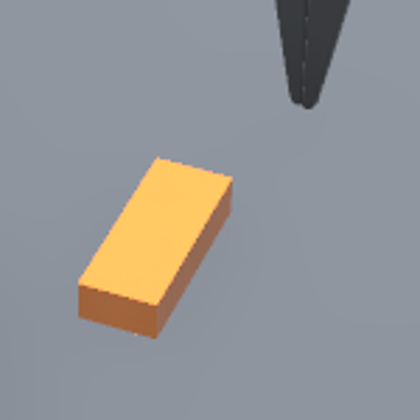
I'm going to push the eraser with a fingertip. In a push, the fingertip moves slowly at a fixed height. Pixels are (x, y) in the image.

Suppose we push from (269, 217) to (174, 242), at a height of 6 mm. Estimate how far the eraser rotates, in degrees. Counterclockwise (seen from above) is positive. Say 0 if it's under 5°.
18
